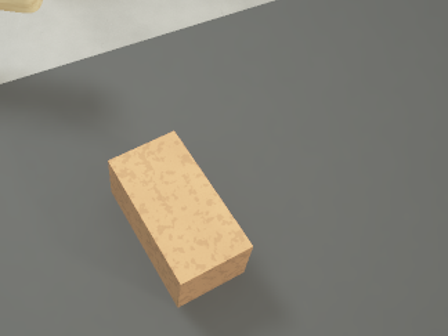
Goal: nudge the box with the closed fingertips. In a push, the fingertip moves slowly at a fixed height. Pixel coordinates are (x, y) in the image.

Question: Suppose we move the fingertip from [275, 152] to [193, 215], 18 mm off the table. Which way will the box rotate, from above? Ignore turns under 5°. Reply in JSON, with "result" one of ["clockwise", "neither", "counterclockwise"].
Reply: {"result": "clockwise"}
